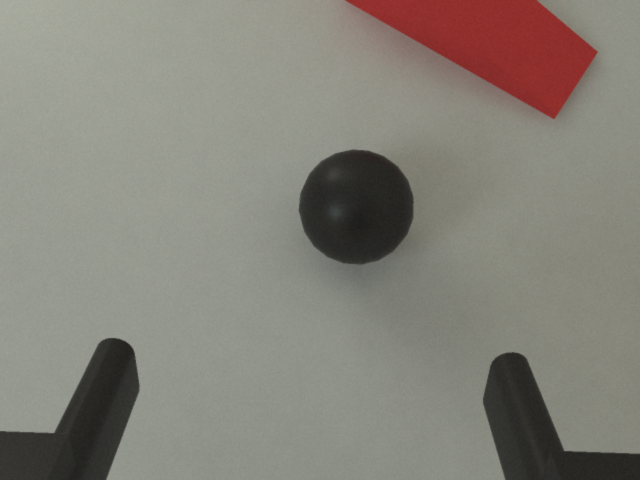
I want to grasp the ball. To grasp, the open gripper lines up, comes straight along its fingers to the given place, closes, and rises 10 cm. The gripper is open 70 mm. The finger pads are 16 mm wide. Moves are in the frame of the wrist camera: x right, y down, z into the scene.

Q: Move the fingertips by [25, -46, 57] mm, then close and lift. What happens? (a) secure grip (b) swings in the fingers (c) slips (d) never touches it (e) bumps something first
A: c
